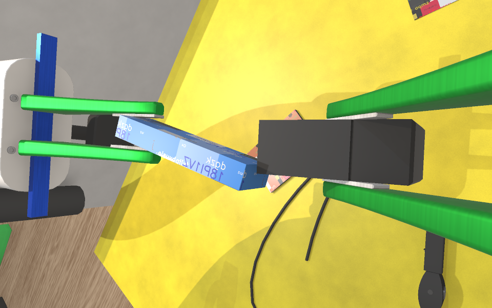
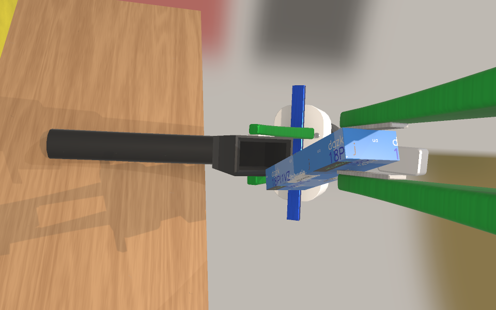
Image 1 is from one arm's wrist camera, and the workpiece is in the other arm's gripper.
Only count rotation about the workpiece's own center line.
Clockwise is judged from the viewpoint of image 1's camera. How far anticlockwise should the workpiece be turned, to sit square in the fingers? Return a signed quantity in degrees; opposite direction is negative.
0
